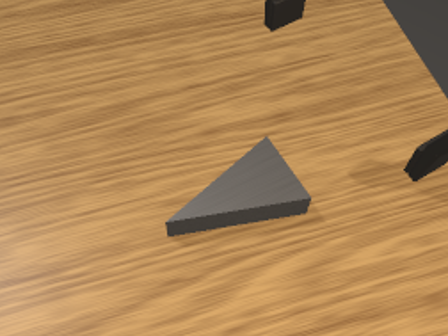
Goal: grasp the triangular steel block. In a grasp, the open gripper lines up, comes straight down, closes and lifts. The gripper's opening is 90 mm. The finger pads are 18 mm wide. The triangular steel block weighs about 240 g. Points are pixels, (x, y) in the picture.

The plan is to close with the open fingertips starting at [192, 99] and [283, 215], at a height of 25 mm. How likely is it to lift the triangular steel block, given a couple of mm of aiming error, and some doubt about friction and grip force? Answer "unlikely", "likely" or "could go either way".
unlikely
